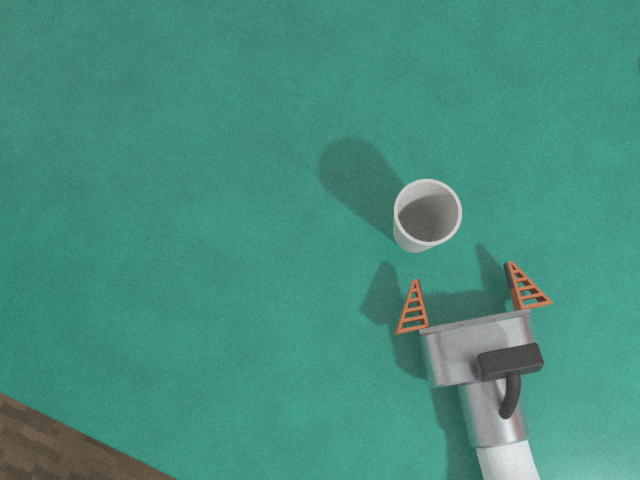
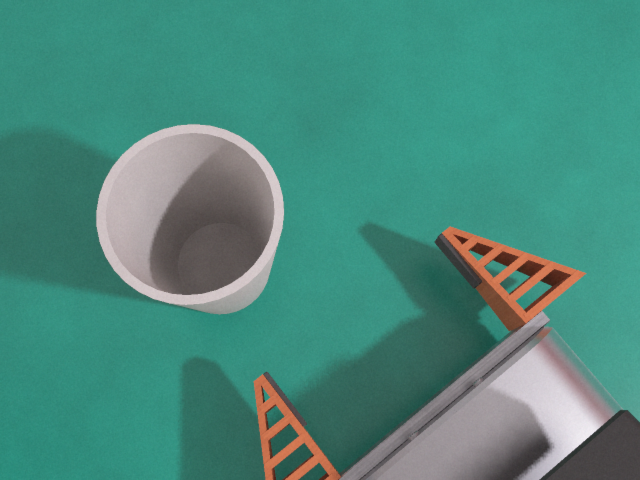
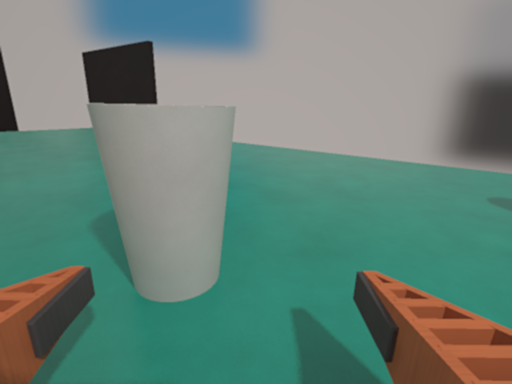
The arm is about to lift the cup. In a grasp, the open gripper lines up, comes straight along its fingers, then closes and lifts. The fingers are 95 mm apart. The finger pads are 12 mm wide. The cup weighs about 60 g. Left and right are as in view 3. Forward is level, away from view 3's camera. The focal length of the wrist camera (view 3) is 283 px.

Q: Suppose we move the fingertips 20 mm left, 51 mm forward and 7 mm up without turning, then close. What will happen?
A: It's held firmly, and lifts cleanly.

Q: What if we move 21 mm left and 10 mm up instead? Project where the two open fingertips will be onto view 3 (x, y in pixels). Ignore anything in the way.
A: (30, 254) and (299, 258)

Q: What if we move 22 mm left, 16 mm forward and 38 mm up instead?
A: (44, 167) and (295, 172)
